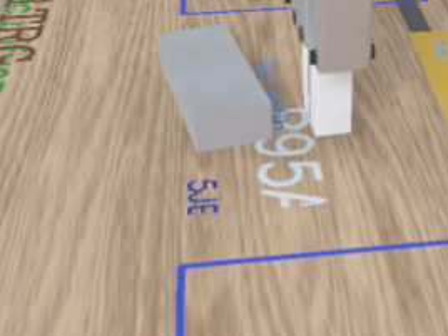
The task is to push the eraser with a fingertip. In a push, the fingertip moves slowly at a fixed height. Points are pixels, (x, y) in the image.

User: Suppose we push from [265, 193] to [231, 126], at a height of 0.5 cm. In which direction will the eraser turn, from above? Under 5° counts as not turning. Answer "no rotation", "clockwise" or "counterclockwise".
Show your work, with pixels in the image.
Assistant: In the image, it goes mostly up.
The center of mass is at [212, 83].
The push's line passes through the center of mass.
Pushing up, through the center of mass, slides it with almost no turn.
Answer: no rotation
